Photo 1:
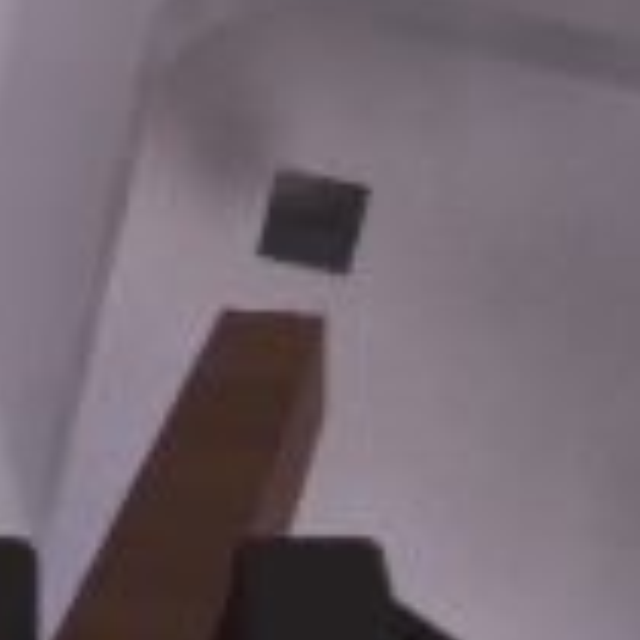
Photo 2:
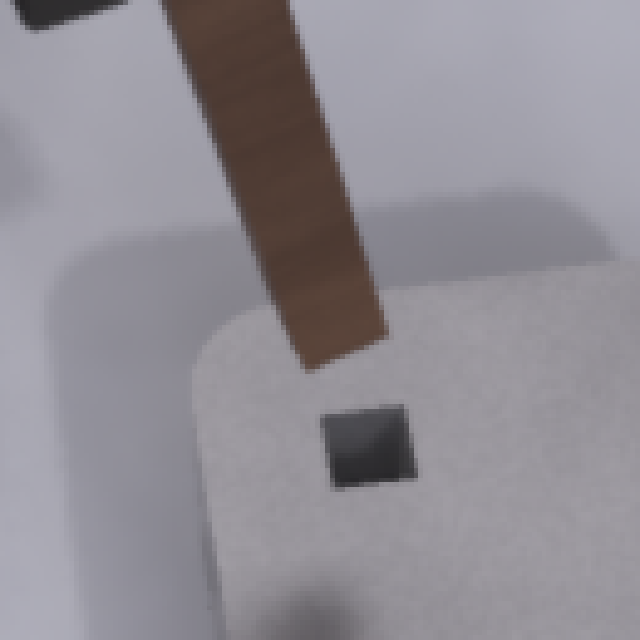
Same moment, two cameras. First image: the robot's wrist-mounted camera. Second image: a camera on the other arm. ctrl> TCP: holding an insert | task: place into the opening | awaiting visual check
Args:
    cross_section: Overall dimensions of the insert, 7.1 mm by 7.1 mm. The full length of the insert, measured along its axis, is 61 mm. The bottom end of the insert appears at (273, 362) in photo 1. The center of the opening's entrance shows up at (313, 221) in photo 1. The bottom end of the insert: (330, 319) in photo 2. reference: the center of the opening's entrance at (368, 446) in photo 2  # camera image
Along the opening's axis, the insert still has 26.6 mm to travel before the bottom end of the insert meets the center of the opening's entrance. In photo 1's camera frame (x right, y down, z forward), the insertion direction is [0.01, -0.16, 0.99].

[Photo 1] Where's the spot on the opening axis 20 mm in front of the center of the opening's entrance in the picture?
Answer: (336, 300)

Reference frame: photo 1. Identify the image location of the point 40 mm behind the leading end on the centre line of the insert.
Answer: (182, 589)

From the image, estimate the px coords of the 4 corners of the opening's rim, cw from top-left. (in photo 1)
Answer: (278, 166), (371, 187), (348, 277), (255, 256)

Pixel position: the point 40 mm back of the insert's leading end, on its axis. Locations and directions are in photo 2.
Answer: (226, 9)

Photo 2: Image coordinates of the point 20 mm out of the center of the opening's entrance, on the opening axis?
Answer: (375, 323)

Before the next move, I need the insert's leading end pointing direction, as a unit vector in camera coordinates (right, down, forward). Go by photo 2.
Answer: [0.16, 0.46, 0.87]

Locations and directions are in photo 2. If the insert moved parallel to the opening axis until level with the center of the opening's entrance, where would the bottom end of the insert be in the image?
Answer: (326, 485)

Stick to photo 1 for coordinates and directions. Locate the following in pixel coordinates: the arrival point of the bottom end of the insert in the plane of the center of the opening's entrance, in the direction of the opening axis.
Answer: (251, 249)

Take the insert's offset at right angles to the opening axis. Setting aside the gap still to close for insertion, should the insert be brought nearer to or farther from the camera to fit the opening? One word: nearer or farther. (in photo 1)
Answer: nearer

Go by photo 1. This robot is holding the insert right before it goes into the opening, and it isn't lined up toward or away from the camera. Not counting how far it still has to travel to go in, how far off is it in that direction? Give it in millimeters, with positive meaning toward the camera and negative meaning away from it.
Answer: -1.0 mm

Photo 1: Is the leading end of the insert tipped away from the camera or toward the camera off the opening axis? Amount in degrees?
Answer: Away, 4.8°

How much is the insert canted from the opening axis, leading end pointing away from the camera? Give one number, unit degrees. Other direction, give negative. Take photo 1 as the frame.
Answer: 4.8

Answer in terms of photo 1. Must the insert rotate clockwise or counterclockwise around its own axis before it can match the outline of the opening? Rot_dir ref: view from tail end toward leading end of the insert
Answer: Clockwise

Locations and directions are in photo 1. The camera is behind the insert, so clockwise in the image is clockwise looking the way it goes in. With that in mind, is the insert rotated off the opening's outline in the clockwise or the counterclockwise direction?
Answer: It's rotated off in the counterclockwise direction.

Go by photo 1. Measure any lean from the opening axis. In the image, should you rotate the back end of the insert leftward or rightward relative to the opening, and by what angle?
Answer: Rightward, 9.6°
